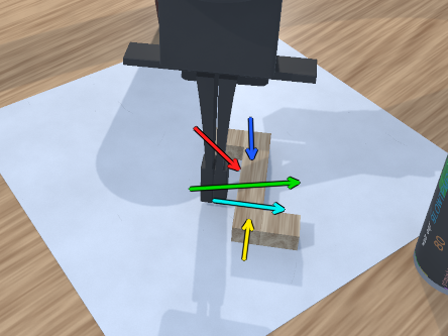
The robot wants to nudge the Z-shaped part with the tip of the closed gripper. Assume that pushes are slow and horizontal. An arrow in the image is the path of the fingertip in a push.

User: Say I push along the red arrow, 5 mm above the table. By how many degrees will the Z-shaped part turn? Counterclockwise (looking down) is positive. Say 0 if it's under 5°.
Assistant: -15
